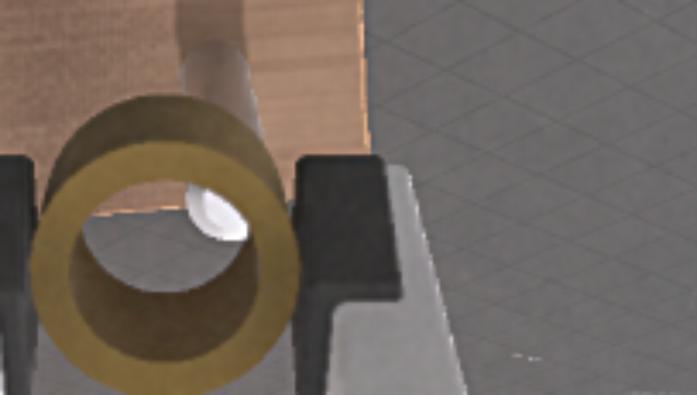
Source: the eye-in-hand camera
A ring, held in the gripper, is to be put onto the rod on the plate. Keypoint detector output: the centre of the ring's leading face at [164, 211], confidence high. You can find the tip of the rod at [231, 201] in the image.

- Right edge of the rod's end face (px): [260, 201]
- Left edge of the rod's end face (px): [203, 201]
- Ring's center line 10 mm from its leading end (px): [164, 242]
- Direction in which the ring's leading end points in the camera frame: [0.00, -0.31, 0.95]
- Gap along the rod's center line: 16 mm
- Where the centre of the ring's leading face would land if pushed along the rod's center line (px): [164, 168]
